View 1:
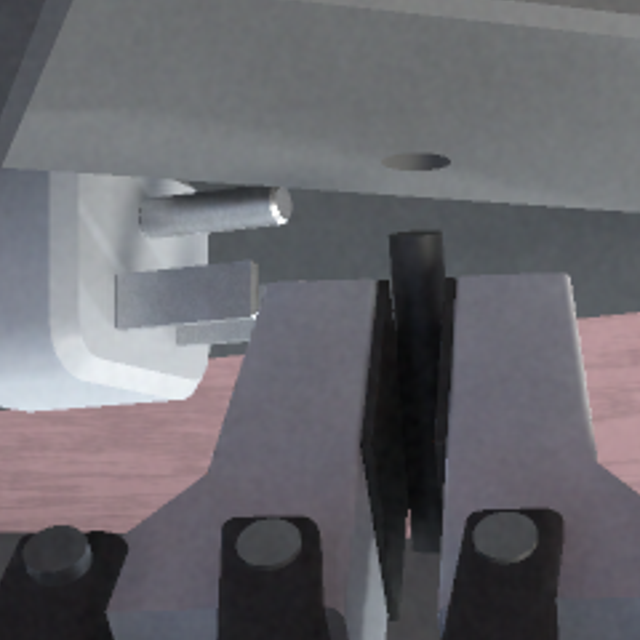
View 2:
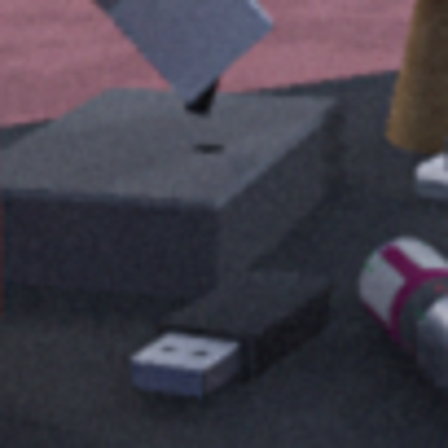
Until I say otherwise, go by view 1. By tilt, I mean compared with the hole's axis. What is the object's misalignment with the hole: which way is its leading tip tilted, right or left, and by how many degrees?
Left, 2.9 degrees
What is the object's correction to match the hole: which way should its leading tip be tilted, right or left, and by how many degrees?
Right, 2.9 degrees
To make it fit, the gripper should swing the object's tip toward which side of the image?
Right
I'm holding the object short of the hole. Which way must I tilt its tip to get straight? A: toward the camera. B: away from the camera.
B
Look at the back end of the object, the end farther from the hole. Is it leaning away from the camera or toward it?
Away
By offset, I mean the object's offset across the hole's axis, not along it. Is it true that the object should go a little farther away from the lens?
Yes
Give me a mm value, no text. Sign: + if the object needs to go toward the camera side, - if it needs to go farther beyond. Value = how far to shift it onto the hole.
-2
